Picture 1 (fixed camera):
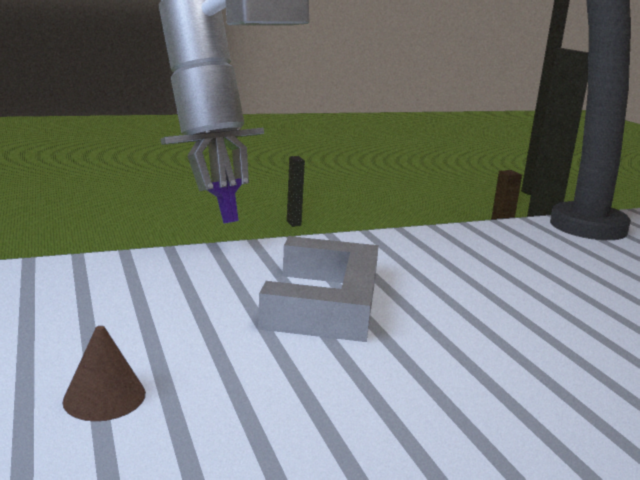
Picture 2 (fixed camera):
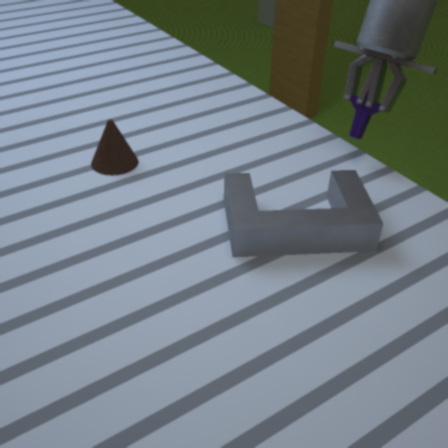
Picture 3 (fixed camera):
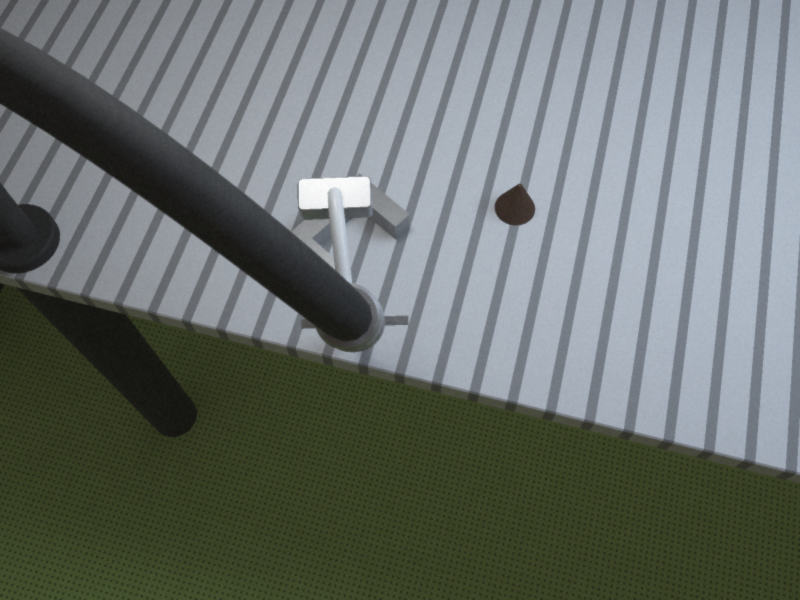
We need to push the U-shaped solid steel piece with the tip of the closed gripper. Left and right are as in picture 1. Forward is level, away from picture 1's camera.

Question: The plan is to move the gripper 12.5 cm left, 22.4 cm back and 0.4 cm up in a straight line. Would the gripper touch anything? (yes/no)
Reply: no
